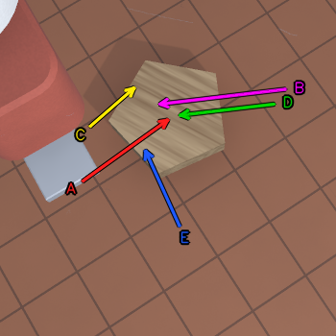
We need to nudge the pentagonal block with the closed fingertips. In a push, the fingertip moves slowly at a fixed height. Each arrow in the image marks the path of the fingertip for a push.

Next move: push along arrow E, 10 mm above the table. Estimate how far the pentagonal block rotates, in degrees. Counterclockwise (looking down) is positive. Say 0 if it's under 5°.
-23
